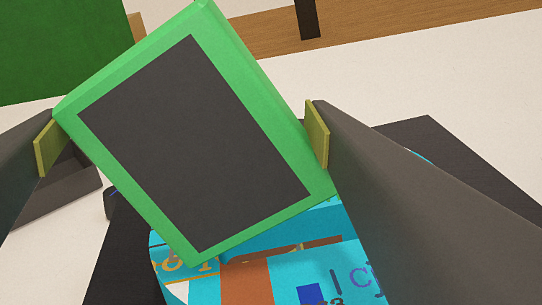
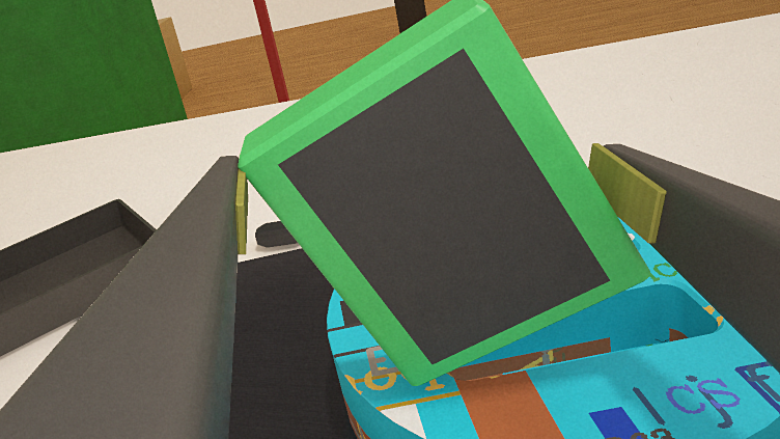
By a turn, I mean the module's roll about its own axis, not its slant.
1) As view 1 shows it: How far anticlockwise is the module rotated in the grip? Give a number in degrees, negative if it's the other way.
-6
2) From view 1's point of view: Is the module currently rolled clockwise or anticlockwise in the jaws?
Clockwise
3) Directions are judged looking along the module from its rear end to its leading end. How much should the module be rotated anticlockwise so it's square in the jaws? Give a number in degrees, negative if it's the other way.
6
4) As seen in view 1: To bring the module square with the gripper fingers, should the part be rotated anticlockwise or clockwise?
Anticlockwise
